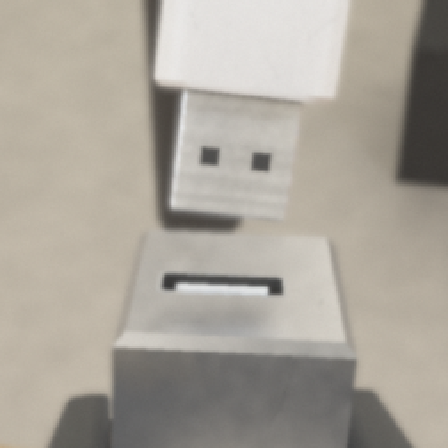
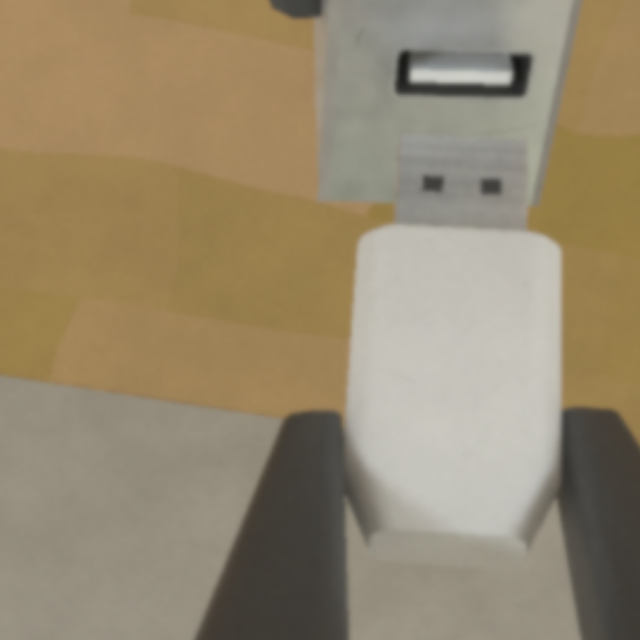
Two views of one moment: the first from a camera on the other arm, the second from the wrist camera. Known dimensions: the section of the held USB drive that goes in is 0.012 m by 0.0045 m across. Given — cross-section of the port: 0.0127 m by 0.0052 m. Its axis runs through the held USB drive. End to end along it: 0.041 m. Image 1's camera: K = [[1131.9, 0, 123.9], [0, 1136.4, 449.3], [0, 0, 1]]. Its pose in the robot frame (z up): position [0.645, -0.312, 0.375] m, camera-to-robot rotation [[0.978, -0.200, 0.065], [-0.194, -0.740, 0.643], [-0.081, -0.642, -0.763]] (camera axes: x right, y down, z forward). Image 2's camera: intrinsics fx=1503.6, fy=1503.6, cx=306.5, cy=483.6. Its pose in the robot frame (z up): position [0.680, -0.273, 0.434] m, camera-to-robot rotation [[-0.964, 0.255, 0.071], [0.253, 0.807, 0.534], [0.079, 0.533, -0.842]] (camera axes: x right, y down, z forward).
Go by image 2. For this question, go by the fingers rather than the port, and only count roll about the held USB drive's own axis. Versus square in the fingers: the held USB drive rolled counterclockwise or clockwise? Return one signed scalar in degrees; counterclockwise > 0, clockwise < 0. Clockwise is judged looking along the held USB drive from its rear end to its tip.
0
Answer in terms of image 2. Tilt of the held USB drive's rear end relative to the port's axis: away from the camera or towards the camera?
Away
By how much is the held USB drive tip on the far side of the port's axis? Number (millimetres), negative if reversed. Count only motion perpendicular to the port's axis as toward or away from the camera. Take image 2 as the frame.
3.7
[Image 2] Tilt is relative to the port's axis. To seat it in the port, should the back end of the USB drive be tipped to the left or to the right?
right
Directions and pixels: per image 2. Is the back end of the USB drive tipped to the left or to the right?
left
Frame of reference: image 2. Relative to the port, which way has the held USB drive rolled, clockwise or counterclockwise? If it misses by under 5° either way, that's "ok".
ok
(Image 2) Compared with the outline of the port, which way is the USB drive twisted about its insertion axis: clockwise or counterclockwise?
It's twisted counterclockwise.
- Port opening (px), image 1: [222, 284]
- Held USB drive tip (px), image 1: [226, 213]
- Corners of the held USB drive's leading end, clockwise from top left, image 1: [170, 204], [281, 217], [285, 222], [170, 209]
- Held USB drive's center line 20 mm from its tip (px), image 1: [253, 10]
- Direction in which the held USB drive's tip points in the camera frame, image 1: [-0.10, 0.94, 0.31]
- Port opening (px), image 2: [462, 74]
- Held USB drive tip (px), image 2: [461, 150]
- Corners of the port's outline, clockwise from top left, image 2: [398, 49], [534, 53], [525, 98], [393, 95]
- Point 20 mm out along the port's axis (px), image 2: [479, 219]
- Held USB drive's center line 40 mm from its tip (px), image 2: [447, 539]
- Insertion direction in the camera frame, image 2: [-0.01, -0.79, 0.61]
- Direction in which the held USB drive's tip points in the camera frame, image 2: [0.07, -0.90, 0.43]
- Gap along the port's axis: 6.4 mm
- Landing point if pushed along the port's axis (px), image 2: [457, 106]
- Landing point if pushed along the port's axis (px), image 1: [223, 271]
